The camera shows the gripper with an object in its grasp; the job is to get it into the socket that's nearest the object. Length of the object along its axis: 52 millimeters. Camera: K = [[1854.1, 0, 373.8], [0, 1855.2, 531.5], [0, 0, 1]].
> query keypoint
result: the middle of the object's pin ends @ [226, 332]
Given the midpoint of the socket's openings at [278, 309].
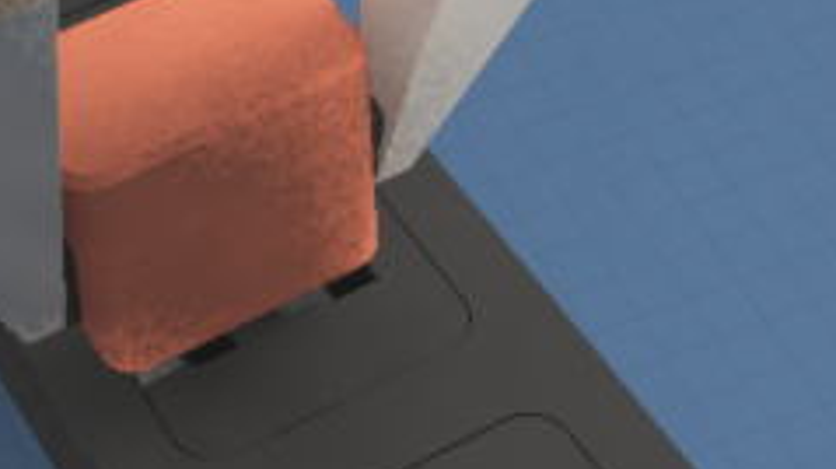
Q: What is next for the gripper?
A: Shift the object 7.5 mm to the right and 3.3 mm further from the camera. Then guide it straight in.
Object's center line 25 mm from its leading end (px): [206, 212]
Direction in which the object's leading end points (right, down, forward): [0.04, 0.51, 0.86]
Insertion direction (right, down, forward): [0.02, 0.52, 0.85]
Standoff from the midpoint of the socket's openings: 0.5 mm
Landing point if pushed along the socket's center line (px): [227, 334]
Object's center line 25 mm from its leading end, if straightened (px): [209, 209]
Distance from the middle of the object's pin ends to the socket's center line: 8.2 mm
